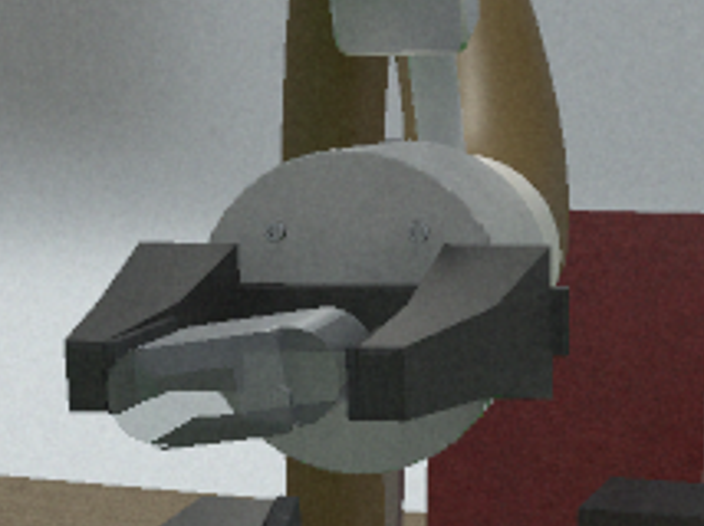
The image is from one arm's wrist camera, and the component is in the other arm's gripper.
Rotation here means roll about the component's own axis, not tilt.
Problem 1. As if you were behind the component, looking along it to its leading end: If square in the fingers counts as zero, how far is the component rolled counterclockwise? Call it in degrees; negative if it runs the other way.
-9
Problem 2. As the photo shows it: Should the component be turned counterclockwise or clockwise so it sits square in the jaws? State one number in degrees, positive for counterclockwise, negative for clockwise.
-9
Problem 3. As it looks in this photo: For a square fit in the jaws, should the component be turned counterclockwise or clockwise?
Clockwise
